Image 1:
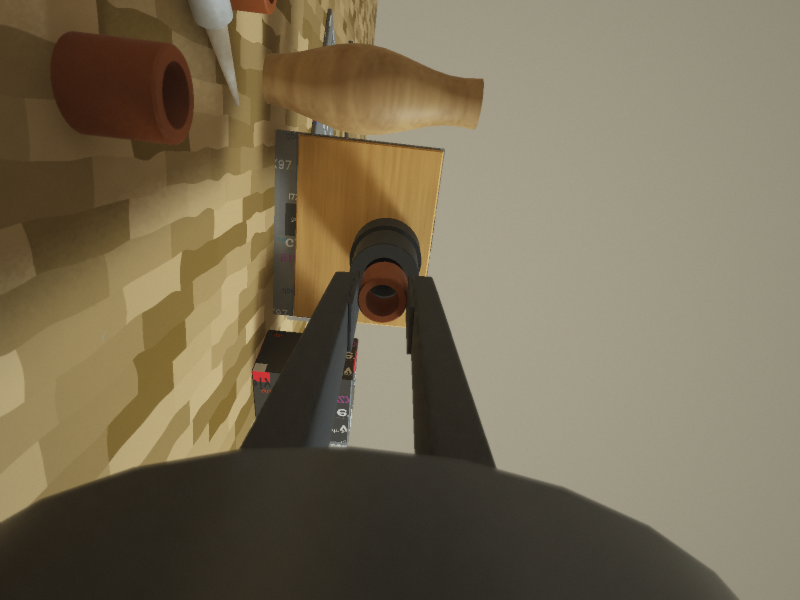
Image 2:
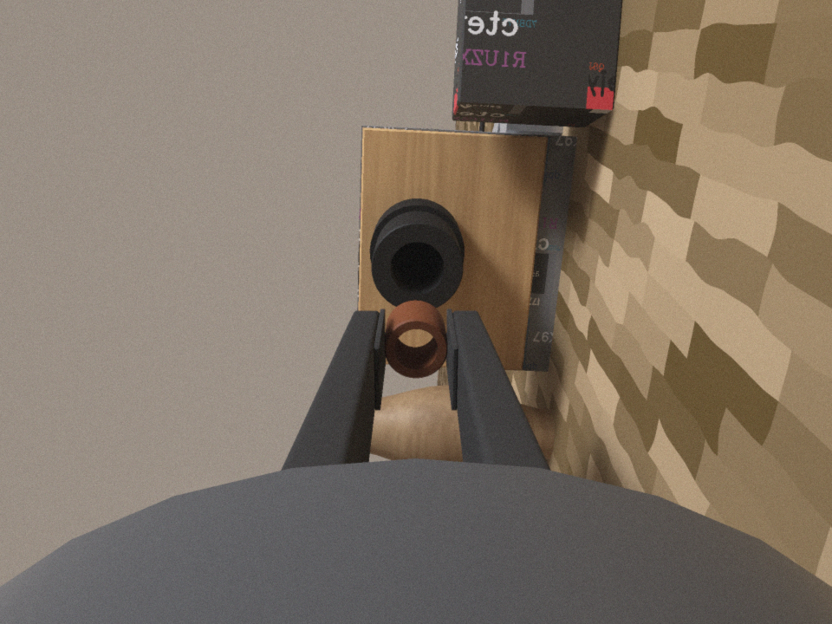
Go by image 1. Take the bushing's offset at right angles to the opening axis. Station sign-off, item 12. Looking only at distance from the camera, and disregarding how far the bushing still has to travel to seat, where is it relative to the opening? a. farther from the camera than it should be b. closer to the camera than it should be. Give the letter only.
b
